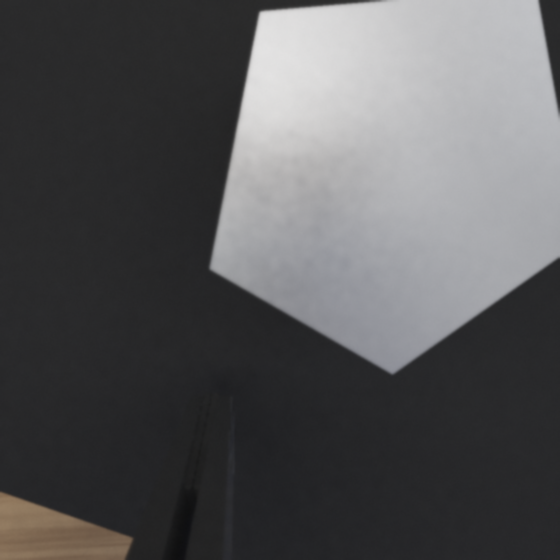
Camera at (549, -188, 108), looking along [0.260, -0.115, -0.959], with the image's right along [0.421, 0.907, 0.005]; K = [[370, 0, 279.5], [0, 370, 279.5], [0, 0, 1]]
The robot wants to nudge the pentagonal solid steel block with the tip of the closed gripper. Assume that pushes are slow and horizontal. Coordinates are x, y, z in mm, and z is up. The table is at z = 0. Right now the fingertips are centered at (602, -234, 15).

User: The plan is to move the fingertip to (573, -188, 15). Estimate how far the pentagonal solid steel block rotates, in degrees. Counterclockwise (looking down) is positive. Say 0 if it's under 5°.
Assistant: 0
